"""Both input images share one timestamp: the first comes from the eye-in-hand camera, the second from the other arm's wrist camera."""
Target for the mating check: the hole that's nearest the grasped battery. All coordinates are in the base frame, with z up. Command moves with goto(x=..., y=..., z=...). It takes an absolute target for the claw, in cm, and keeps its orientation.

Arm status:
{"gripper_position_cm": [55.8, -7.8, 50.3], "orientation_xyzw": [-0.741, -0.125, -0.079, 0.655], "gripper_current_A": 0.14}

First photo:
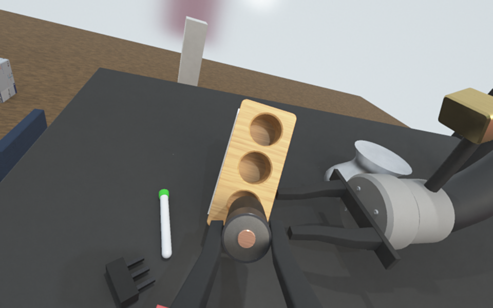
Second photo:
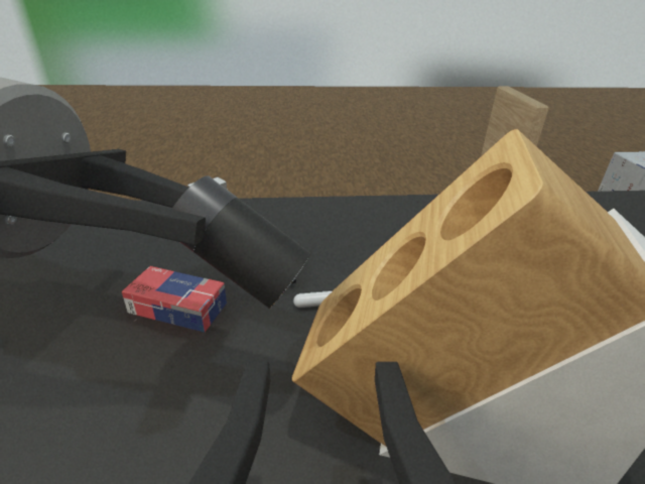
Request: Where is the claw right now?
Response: [55.8, -7.8, 50.3]
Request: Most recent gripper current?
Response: 0.14 A
